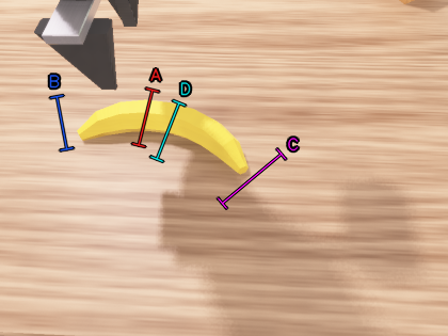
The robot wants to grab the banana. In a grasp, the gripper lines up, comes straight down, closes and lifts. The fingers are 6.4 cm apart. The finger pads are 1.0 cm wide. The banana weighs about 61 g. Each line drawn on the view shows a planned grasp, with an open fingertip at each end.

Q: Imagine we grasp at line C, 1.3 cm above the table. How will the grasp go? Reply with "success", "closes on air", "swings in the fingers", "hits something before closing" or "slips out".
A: closes on air
